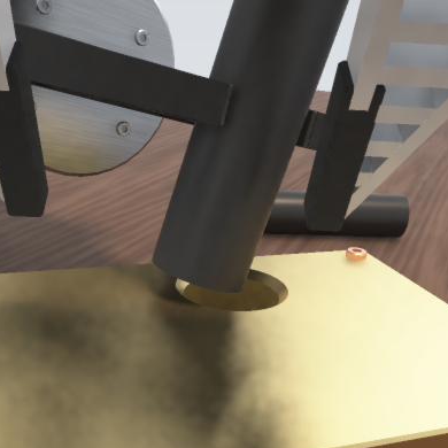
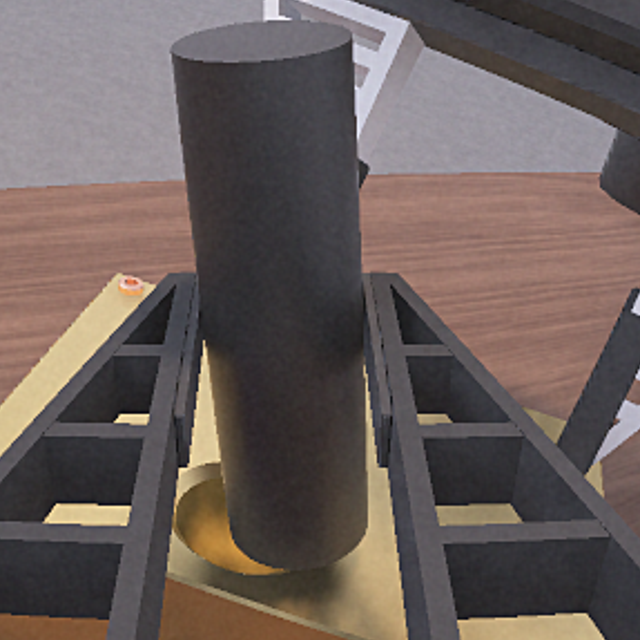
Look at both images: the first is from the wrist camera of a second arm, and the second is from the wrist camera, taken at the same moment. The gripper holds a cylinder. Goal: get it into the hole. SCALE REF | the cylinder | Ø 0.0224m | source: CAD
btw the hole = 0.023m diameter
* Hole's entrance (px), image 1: (232, 286)
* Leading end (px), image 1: (197, 273)
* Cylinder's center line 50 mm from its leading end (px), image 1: (272, 53)
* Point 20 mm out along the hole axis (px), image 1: (239, 205)
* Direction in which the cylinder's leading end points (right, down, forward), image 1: [-0.32, 0.90, 0.31]
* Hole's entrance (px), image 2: (246, 514)
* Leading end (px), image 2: (298, 521)
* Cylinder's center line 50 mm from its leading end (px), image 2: (276, 237)
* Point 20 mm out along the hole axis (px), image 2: (273, 420)
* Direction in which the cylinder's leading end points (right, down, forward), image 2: [0.07, 0.87, 0.48]
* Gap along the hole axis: 3 mm
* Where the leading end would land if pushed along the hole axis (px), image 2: (293, 536)
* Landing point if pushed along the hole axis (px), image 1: (196, 287)

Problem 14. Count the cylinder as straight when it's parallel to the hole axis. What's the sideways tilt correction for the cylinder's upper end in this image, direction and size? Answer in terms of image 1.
Left, 15°

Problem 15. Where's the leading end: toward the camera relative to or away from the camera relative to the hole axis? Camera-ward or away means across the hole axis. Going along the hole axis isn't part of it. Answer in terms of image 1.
Toward

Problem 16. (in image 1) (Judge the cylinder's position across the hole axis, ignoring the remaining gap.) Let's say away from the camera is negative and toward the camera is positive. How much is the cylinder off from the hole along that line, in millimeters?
+2 mm

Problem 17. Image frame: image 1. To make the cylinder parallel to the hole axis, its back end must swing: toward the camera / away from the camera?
Toward

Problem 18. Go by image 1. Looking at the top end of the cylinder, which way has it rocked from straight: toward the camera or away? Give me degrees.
Away from the camera, 9°

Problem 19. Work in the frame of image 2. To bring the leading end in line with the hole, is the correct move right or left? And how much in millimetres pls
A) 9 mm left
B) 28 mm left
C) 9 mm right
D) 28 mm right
A
